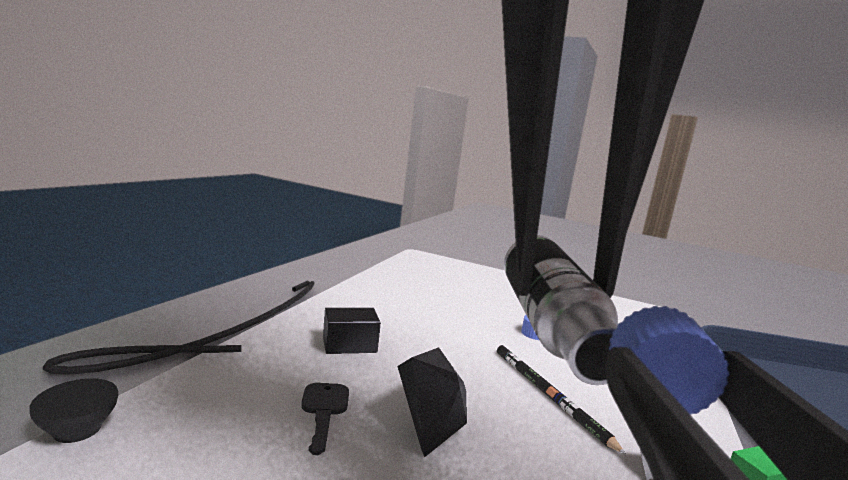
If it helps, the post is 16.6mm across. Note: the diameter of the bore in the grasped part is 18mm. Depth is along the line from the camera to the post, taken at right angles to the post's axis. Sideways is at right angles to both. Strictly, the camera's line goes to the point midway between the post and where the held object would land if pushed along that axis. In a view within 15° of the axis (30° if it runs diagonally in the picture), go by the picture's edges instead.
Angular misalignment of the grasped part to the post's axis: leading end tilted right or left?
Right
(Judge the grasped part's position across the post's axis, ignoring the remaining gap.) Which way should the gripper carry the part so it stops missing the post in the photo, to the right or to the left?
It should carry it to the left.
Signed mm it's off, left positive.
-12.0 mm
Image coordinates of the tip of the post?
(601, 357)
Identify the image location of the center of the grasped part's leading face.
(655, 346)
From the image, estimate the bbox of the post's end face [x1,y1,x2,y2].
[569, 328, 634, 385]
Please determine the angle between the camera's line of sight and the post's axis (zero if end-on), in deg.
36
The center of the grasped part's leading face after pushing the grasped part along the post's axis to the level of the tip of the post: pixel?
(652, 342)
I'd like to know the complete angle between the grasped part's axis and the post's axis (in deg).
9
